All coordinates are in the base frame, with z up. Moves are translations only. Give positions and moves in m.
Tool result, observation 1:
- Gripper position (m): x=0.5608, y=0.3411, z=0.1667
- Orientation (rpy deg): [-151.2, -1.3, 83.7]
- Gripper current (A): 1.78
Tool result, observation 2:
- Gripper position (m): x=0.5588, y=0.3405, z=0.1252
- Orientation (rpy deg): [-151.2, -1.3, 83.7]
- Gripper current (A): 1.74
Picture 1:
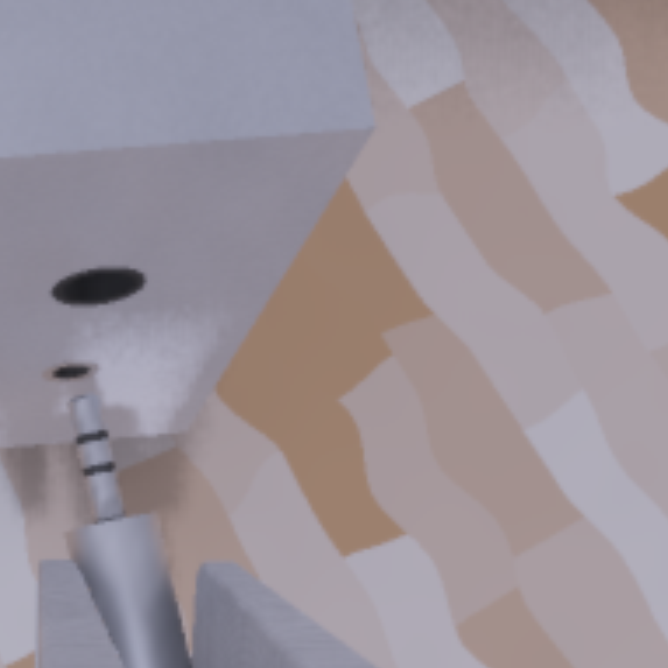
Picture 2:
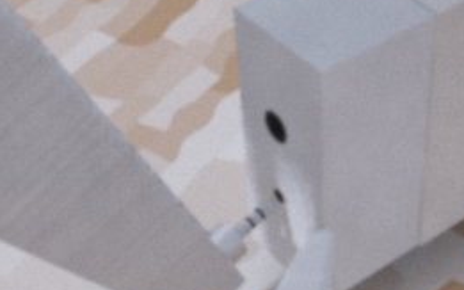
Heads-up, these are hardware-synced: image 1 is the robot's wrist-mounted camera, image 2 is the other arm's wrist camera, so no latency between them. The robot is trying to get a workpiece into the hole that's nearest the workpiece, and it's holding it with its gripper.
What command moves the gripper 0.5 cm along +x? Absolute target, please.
x=0.5638, y=0.3405, z=0.1252
